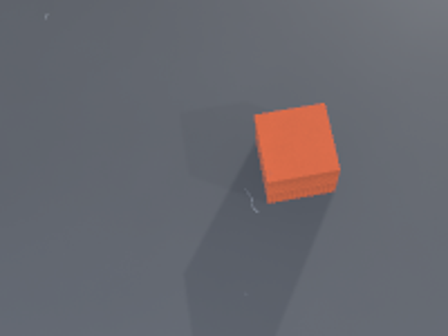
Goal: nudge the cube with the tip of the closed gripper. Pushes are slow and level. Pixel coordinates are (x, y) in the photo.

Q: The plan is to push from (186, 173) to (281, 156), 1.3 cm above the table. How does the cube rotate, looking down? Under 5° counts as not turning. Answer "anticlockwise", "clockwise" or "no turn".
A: no turn
